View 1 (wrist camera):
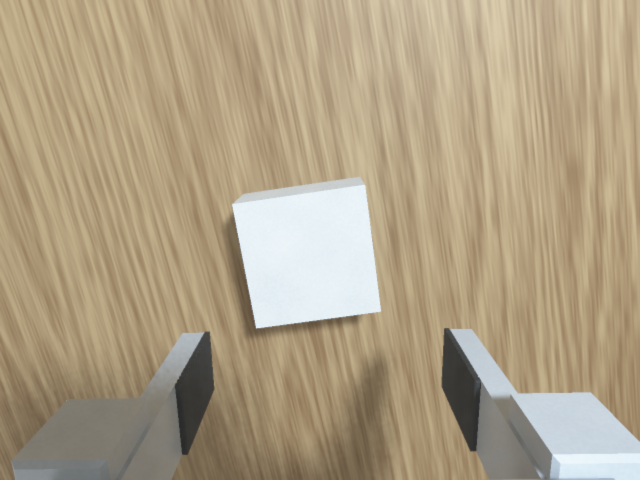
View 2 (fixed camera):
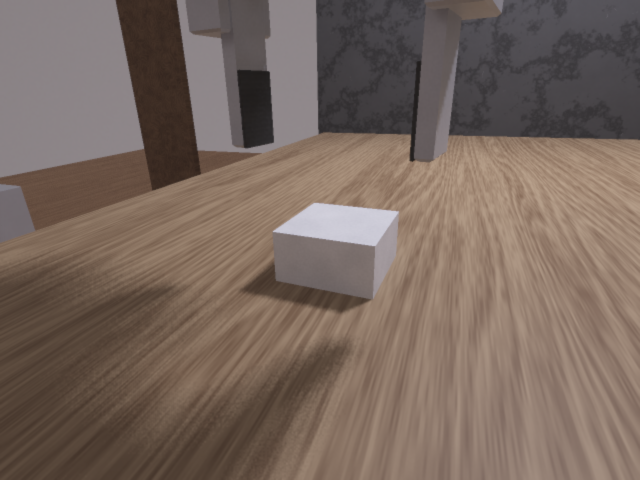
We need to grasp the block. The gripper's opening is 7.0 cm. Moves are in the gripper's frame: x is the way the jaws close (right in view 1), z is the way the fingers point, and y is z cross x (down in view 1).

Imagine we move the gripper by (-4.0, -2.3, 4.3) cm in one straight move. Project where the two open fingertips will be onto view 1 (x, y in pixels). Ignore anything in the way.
(129, 251) and (312, 248)

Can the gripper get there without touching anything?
No.
